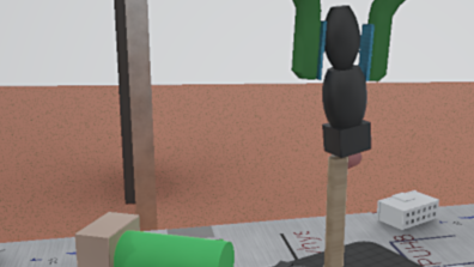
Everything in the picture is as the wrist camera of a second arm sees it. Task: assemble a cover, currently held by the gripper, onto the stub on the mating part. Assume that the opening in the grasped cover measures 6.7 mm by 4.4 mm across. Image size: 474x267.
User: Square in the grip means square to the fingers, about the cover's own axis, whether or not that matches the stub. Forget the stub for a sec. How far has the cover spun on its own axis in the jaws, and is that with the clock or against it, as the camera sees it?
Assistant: 9 degrees against the clock

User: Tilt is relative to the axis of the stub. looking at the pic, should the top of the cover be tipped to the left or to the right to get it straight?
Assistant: right

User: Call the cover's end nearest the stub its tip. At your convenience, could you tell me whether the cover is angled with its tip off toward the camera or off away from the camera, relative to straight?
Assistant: Away

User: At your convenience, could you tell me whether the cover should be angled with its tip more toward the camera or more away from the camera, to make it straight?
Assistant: Toward

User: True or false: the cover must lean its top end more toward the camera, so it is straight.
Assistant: False

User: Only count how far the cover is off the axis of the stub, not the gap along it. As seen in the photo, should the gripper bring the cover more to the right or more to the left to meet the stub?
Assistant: It should bring it more to the left.

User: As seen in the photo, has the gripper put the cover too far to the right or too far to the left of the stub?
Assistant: It has put it too far to the right.

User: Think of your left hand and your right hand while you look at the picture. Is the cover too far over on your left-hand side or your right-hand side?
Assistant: It's too far over on the right-hand side.
